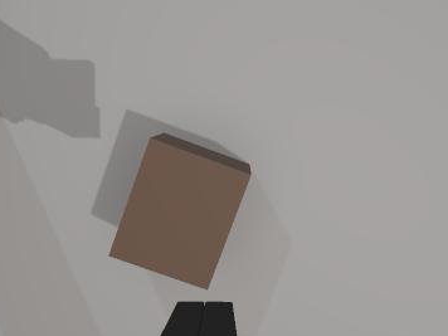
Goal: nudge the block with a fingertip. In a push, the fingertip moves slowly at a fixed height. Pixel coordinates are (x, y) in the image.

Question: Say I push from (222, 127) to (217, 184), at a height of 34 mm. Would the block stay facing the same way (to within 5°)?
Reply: No
